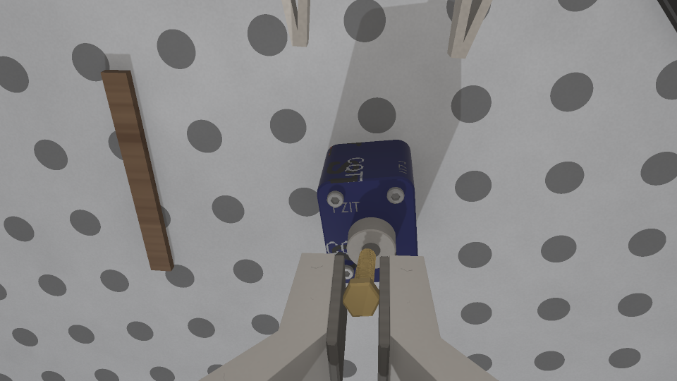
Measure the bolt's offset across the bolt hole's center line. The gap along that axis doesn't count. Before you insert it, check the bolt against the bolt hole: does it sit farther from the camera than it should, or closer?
Farther
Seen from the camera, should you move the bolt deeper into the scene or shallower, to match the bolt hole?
Shallower
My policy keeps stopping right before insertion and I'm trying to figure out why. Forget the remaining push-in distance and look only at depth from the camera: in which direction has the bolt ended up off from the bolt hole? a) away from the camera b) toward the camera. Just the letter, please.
a
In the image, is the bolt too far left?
Yes
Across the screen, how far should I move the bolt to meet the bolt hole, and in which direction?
0.9 mm to the right
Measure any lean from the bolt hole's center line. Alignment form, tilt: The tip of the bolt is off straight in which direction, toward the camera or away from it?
The tip is off straight by 21° away from the camera.
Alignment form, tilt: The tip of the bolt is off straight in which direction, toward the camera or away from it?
The tip is off straight by 21° away from the camera.
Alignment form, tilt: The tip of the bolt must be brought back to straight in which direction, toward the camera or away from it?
The tip must be brought back 21° toward the camera.
